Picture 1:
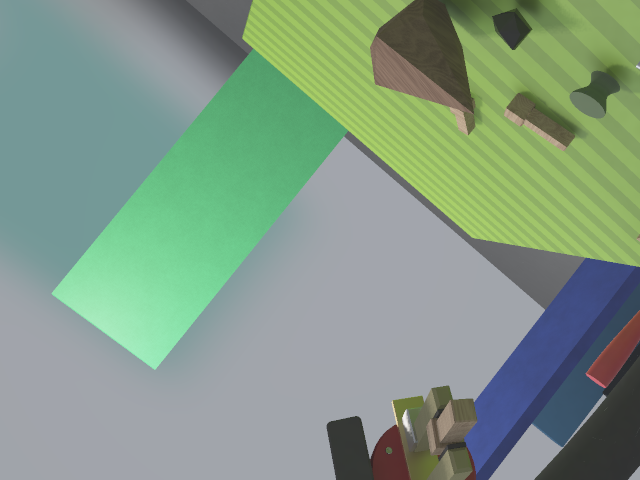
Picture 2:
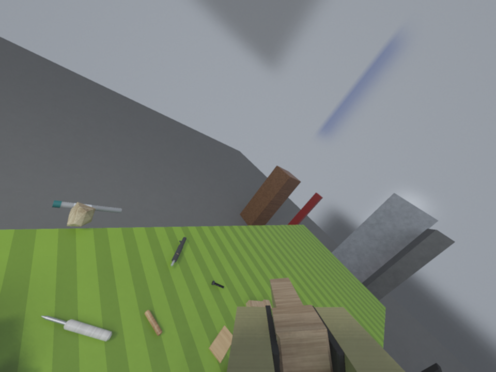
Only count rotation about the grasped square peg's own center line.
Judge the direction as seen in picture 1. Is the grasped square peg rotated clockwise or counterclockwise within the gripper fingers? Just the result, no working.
Clockwise
